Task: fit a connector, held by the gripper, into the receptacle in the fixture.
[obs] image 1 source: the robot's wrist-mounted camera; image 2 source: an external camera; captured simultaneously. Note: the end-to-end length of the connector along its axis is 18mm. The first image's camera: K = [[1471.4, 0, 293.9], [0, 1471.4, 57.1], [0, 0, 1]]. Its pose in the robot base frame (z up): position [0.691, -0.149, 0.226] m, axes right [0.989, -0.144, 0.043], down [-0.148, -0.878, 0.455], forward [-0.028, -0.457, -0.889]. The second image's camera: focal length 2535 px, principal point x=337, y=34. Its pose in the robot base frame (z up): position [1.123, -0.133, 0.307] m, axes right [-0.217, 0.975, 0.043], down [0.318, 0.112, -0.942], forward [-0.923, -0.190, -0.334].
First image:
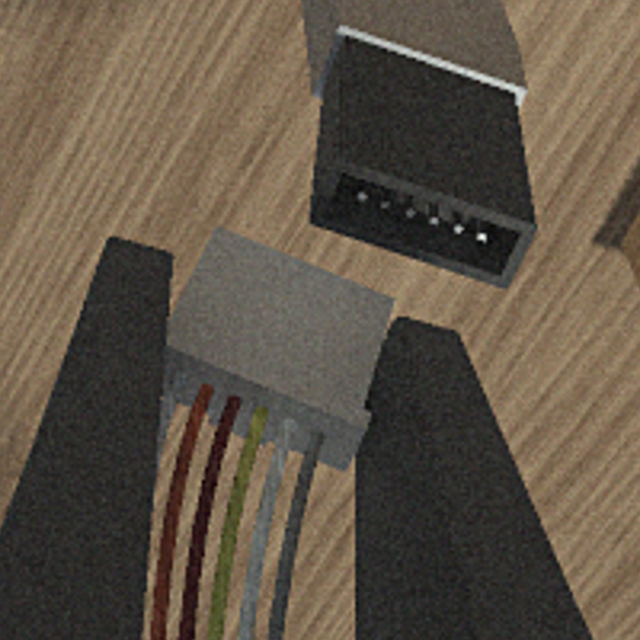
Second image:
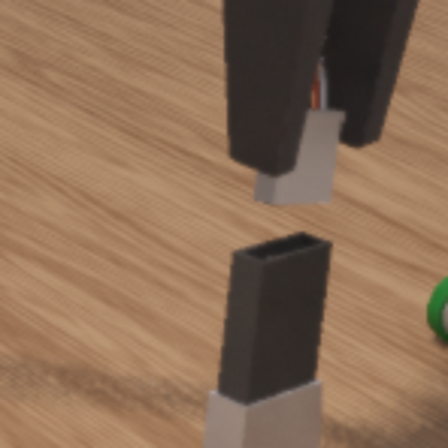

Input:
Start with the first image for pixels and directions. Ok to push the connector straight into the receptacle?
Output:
Not yet. Tilt the connector's rear end 10 degrees right and 3 degrees toward the camera, pivoting on its leading end. Move the connector 0.012 m right and 0.004 m toward the camera. Then push it straight in.
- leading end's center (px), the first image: x=298, y=279
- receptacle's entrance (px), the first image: x=422, y=225
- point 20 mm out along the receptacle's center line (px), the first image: x=425, y=350
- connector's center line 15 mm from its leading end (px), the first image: x=257, y=382
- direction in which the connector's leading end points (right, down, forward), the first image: [0.23, -0.46, 0.86]
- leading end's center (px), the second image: x=292, y=202
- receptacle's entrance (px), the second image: x=283, y=247
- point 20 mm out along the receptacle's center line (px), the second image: x=295, y=146
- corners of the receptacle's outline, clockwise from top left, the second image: x=240, y=251, x=303, y=234, x=324, y=242, x=261, y=260
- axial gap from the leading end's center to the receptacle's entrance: 0.005 m
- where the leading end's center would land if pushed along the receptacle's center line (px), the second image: x=289, y=227
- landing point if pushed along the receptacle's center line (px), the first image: x=301, y=250
